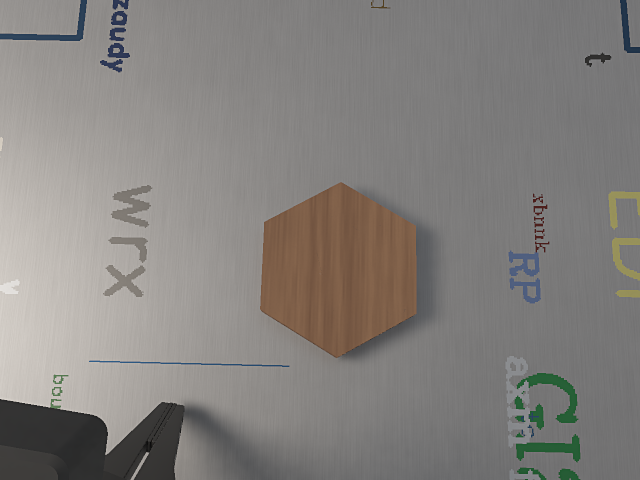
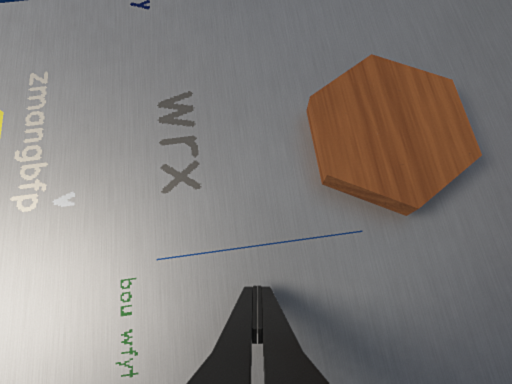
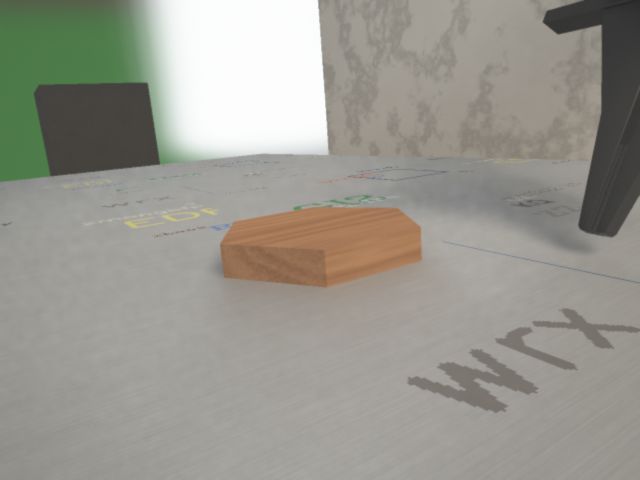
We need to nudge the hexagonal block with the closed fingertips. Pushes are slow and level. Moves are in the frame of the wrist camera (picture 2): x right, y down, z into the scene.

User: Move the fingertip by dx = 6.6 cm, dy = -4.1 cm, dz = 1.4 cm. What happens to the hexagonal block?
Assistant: It slides, and turns counterclockwise by about 15° (seen from above).

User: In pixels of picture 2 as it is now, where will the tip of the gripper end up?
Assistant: [402, 190]

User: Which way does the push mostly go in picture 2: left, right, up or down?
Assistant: right

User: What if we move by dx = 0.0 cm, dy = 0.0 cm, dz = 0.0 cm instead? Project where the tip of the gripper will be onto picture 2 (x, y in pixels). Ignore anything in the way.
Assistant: [257, 292]
